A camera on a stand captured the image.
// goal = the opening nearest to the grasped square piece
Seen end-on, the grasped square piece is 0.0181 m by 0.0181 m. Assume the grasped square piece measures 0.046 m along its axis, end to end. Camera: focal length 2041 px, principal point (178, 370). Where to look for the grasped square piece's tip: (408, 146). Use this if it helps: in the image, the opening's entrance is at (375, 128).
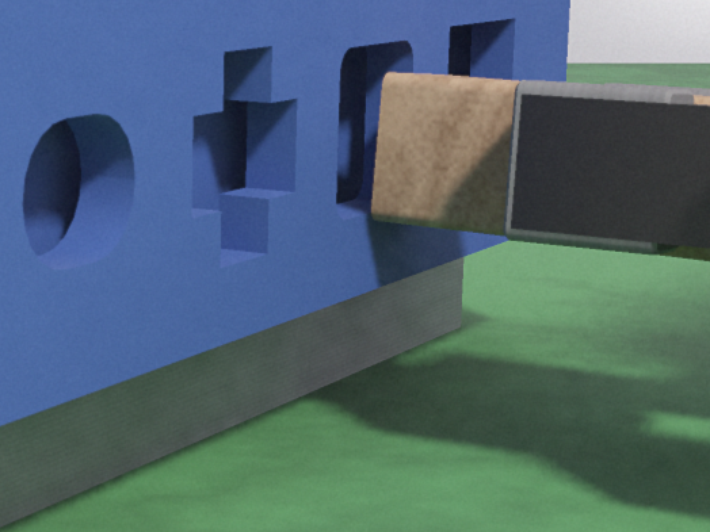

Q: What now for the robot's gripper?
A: Twist the grasped square piece 5° counterclockwise, as seen from its back end. Move the grasped square piece 1.8 mm up in the image and 7.1 mm closer to the camera. Then push it straight in.
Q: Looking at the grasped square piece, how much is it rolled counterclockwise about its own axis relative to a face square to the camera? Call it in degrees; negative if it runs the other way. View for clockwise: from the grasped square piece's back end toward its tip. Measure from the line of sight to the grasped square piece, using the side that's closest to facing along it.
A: 3
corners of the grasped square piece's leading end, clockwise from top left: (383, 72), (444, 74), (431, 214), (370, 221)
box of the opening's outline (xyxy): [335, 38, 414, 222]
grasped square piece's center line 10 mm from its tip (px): (482, 153)
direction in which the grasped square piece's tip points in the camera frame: [-0.85, -0.15, 0.50]
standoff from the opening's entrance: 1.4 mm
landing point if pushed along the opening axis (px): (398, 145)
